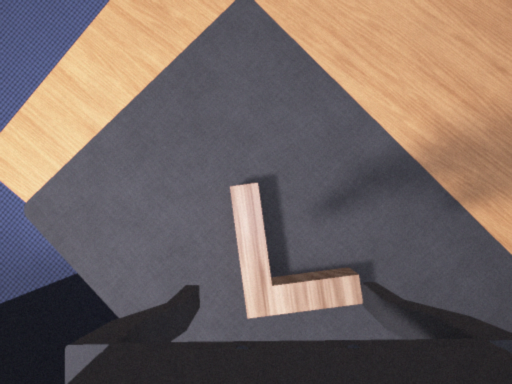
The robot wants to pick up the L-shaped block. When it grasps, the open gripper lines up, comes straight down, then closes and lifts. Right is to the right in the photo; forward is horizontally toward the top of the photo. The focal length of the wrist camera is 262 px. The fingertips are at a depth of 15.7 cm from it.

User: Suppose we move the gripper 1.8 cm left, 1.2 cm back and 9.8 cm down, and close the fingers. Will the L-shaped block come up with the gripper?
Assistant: No.

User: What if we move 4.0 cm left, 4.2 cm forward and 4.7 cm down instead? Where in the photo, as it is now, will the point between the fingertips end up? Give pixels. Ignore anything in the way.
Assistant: (225, 219)

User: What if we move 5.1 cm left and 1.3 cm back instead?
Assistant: (195, 316)

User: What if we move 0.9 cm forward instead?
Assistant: (280, 280)

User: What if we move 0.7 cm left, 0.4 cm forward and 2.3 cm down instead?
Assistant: (267, 278)

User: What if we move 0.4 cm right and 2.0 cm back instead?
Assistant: (287, 330)

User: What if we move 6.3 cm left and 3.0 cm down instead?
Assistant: (189, 279)

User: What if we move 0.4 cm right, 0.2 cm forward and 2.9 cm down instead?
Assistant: (283, 277)
